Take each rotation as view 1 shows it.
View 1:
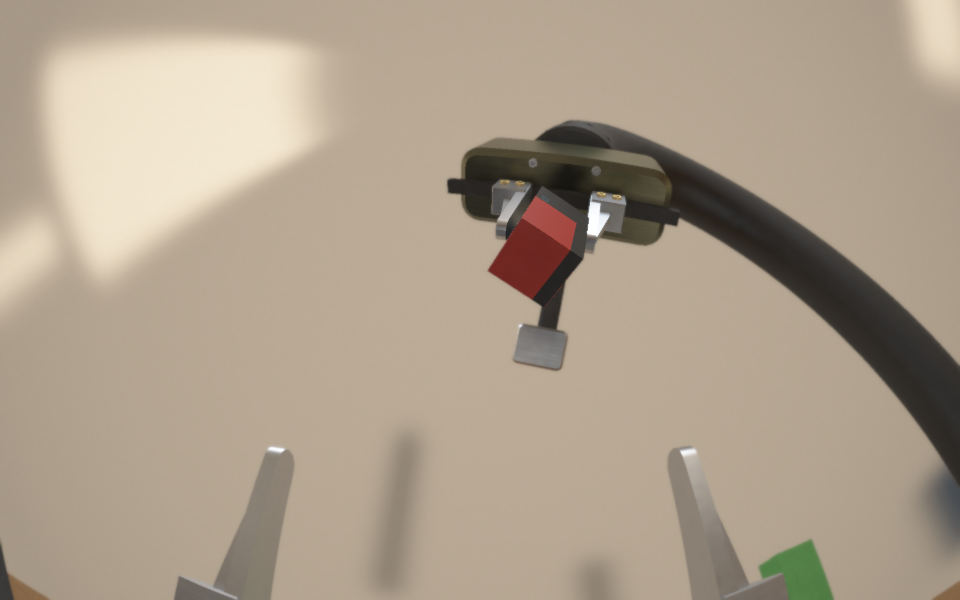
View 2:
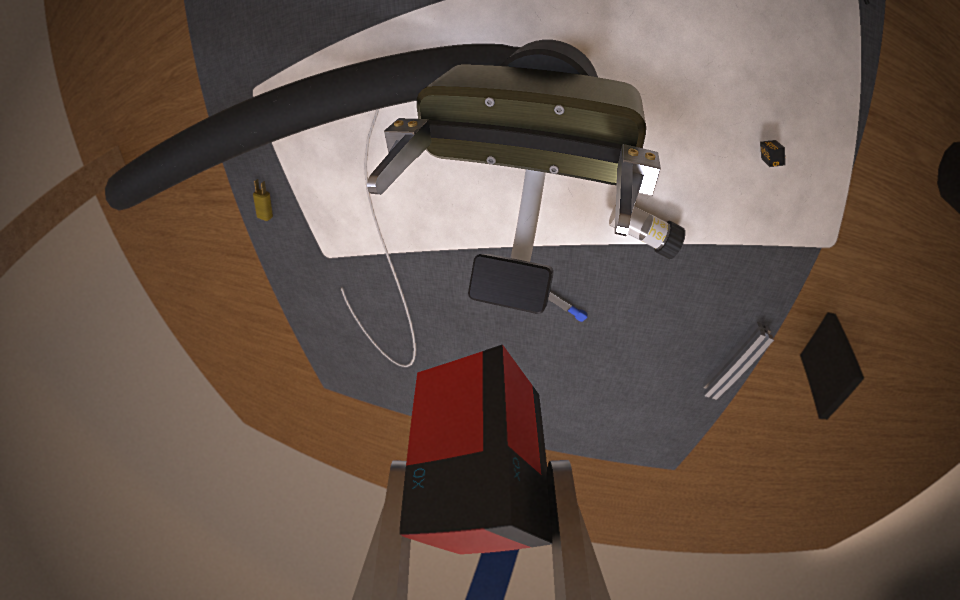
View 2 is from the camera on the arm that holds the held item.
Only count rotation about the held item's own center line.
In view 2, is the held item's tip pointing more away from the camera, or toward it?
Away
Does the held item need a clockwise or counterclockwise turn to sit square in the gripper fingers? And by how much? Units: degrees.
Counterclockwise, 27°
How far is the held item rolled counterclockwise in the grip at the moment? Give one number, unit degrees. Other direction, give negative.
-27
